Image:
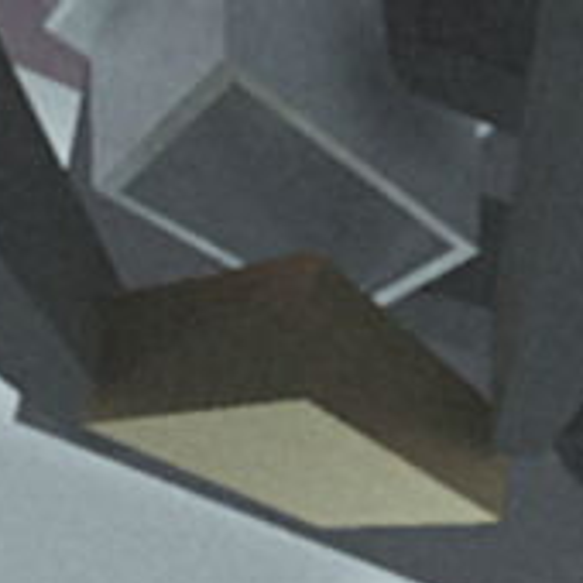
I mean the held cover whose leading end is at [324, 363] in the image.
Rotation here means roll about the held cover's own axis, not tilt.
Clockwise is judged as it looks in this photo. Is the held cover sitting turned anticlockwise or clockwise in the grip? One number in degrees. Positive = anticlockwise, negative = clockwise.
+31
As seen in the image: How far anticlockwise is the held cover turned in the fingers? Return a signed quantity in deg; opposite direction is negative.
+31
